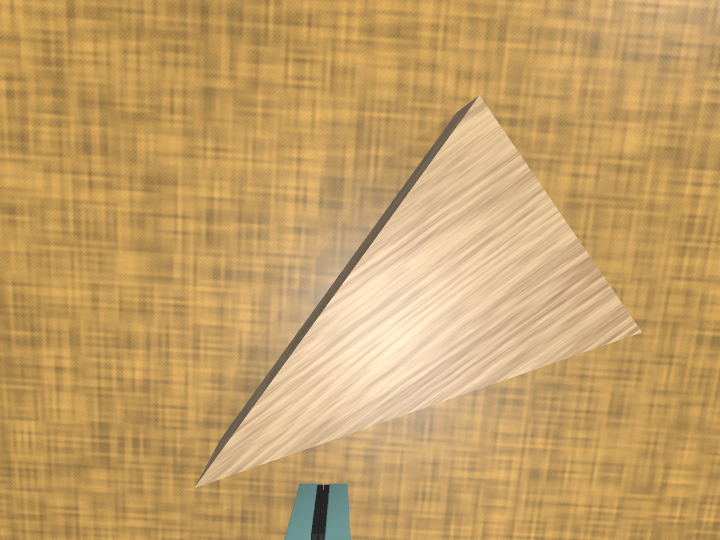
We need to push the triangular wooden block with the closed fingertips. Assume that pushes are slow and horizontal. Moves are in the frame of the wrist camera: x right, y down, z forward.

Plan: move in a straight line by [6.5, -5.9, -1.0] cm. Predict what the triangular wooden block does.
It slides, and turns counterclockwise by about 10° (seen from above).
